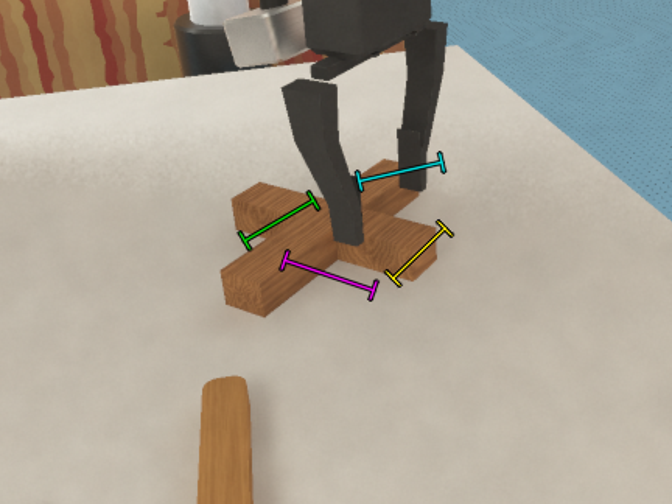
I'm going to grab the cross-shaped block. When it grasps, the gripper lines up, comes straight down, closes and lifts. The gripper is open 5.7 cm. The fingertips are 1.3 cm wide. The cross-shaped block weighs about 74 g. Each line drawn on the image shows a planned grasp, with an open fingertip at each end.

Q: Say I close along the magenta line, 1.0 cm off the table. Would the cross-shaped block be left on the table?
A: Yes.
